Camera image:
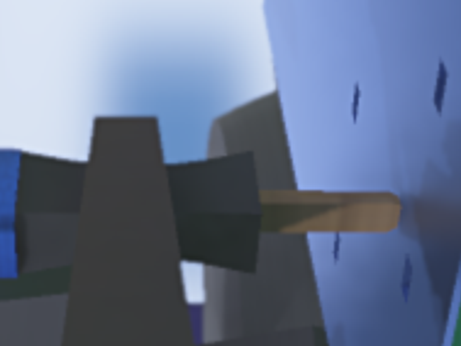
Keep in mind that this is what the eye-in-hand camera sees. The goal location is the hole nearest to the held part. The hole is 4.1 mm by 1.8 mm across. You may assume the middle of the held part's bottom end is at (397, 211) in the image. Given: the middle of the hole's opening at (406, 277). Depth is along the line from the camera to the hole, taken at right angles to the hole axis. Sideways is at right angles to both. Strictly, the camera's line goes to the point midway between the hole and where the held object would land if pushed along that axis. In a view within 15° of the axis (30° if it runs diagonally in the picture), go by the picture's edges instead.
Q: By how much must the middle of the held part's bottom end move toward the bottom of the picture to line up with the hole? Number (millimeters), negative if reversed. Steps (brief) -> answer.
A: Tip at (397, 211), hole at (406, 277)
Gap along the axis ≈ 0.2 mm
Pushed straight in, it lands at (399, 211)
Its miss has a component of 66.4 px toward the top of the picture
Scale that way ≈ 13.37 px/mm
Offset = 66.4 / 13.37 = 5.0 mm
So: 5.0
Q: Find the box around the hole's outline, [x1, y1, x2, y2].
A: [400, 250, 412, 304]
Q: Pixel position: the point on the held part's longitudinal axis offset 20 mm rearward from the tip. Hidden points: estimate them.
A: (160, 211)
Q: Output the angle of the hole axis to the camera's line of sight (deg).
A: 76
